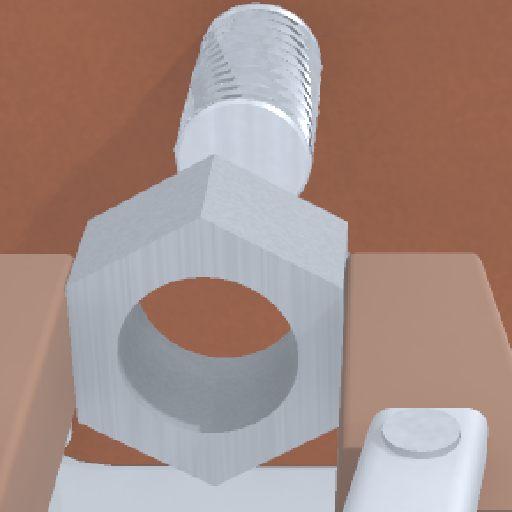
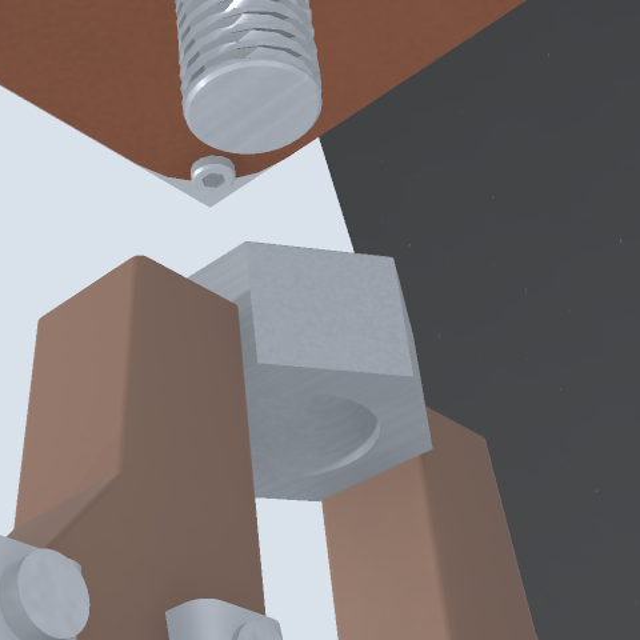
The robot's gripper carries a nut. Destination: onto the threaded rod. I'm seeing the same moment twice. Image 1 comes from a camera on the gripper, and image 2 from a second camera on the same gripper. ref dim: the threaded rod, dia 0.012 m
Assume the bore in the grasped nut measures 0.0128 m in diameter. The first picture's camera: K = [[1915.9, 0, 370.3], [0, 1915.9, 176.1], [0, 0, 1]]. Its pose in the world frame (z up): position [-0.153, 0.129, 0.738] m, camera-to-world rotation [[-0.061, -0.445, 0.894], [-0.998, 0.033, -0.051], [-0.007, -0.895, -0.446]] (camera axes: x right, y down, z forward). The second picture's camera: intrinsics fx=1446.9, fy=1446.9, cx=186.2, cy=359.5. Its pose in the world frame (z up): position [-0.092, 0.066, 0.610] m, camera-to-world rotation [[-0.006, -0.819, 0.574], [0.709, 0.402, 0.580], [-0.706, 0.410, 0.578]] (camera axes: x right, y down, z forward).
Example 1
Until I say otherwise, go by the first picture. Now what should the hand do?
It's lined up and straight, so guide it straight on.

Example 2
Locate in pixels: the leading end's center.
[221, 284]

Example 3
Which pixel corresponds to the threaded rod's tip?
[242, 162]

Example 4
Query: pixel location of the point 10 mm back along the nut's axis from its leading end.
[208, 355]

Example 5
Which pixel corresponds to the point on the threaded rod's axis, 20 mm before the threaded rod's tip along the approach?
[223, 278]

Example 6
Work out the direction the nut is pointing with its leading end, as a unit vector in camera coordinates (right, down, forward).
[0.02, -0.44, 0.90]

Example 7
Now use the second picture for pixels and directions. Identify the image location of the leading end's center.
[277, 320]

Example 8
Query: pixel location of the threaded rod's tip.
[253, 111]

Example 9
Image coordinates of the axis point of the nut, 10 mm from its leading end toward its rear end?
[290, 436]

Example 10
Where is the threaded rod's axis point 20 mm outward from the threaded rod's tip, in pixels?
[275, 309]

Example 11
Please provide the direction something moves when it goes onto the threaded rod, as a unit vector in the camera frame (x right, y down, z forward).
[-0.06, -0.85, 0.53]

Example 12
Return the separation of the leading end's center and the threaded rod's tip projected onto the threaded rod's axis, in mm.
21 mm

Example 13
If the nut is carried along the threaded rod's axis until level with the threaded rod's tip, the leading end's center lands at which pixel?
[254, 111]

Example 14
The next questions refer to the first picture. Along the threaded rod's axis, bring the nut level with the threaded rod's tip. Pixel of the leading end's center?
[241, 162]

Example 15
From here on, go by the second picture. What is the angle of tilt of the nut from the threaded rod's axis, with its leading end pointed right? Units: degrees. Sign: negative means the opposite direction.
-0.2
